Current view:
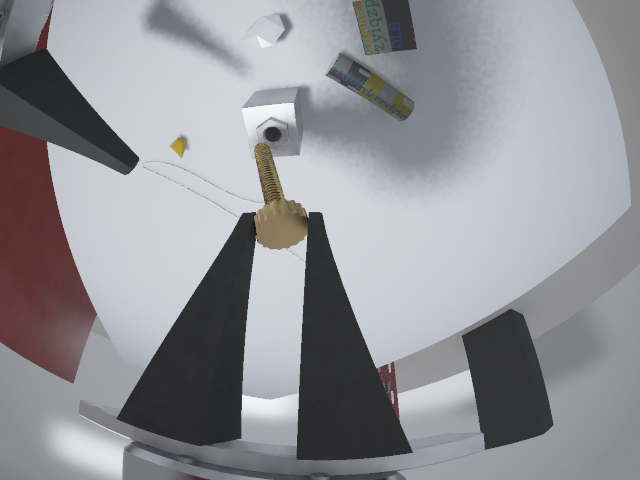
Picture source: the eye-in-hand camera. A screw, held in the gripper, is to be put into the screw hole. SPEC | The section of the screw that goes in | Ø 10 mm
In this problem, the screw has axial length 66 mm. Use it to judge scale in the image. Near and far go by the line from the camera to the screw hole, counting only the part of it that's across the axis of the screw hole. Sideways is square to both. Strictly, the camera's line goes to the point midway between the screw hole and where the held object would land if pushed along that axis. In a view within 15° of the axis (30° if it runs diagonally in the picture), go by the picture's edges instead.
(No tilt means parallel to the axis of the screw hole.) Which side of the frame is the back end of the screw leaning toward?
Right

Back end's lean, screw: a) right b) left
a

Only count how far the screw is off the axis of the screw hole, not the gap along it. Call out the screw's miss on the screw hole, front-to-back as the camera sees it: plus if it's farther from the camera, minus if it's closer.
-1.2 mm

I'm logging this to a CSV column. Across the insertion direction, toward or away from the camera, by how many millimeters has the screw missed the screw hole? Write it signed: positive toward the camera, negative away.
1.2

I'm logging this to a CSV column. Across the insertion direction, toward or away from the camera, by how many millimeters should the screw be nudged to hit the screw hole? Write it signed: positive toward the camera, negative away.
-1.2

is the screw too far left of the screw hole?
yes

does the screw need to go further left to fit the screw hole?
no

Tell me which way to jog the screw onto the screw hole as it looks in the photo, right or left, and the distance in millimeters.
Right, 3.2 millimeters
